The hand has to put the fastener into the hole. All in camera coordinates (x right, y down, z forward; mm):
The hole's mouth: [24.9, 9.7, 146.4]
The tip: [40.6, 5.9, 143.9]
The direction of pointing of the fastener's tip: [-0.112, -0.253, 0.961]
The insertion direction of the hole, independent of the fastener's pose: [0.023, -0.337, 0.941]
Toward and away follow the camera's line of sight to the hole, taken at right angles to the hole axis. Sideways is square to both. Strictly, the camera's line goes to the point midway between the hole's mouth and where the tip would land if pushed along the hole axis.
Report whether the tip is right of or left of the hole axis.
Right
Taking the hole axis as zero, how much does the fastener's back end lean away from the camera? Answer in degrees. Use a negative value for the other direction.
-1
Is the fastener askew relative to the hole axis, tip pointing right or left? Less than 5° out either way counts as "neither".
Left
